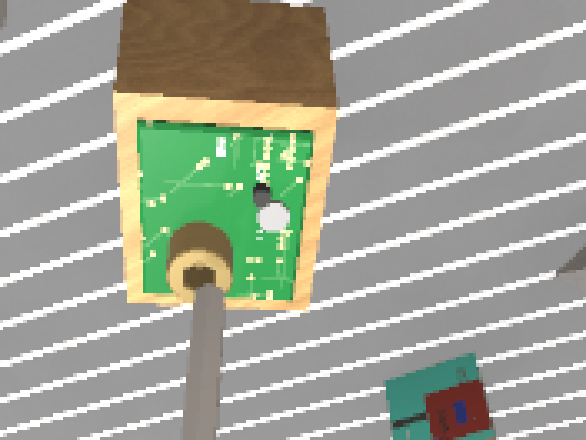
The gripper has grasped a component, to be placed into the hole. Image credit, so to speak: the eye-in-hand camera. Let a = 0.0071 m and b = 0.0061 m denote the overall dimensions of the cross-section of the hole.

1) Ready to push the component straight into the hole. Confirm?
No. Swing the component's rear end 3° right, pivoting on its tip. Roll it 5° clockwise, as seen from its rear end. Shift the component 0.22 cm left and 0.23 cm to the far side. Then push it straight in.
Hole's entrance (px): (199, 278)
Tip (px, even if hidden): (210, 295)
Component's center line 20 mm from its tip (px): (204, 368)
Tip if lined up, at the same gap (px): (199, 304)
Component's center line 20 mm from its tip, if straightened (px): (210, 366)
